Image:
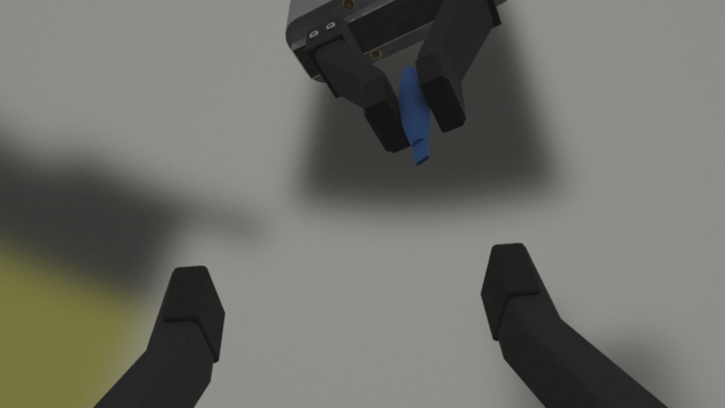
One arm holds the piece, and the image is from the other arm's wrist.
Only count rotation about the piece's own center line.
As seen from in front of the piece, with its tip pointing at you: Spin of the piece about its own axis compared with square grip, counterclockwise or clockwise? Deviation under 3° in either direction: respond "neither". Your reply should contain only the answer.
counterclockwise

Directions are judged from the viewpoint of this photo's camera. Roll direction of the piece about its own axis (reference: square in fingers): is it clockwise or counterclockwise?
counterclockwise

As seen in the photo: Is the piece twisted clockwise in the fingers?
no
